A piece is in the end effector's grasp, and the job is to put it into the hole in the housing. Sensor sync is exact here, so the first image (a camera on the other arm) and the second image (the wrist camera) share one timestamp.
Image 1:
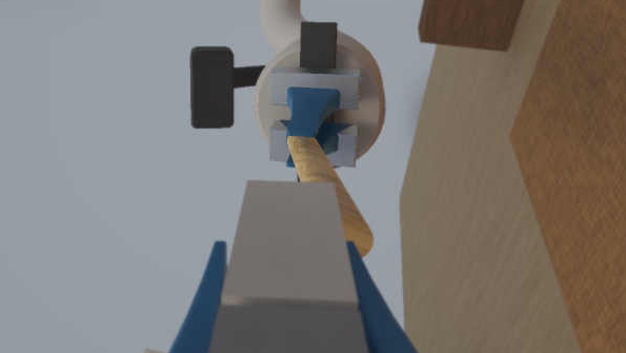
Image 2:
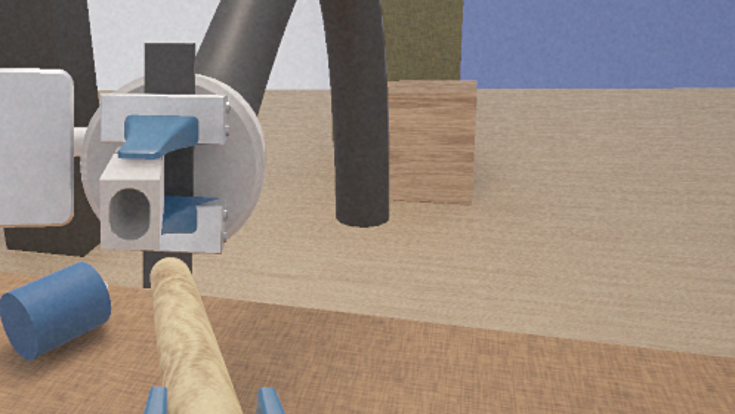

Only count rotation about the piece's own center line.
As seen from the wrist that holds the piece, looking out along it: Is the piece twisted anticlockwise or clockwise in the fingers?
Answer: Anticlockwise
